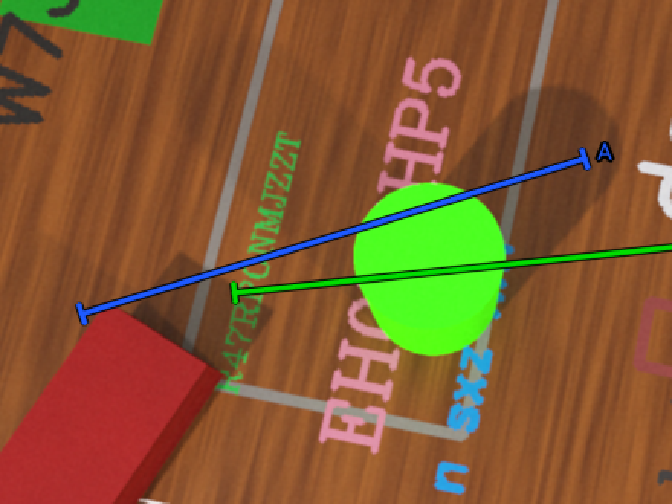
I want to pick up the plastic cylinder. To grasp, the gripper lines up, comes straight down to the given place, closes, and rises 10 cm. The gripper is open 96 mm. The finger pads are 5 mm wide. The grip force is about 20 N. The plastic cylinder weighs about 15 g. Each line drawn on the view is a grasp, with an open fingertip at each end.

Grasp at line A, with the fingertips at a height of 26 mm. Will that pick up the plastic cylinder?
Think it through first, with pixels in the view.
Open fingertips: (81, 313) and (584, 158)
Way in: clear.
The fingers overlap it by 2 mm from their tips.
They only catch its edge, so the first finger pushes it aside.
Answer: No
